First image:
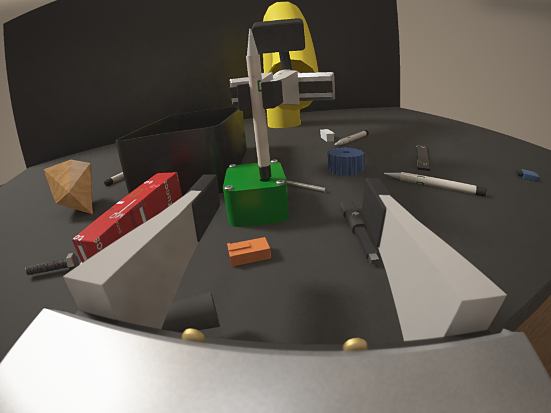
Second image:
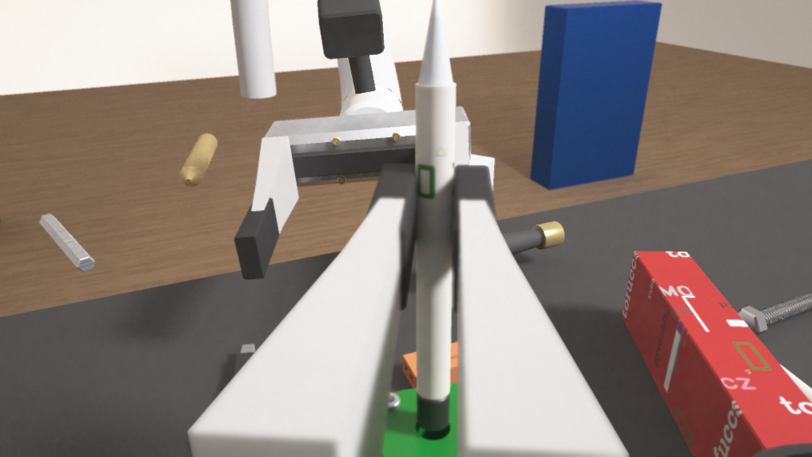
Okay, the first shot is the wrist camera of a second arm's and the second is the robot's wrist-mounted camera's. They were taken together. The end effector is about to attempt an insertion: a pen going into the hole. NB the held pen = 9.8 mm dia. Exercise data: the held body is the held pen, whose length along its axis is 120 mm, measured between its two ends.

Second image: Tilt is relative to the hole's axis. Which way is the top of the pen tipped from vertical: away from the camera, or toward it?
away

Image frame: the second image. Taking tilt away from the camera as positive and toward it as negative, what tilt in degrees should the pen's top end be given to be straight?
-5°
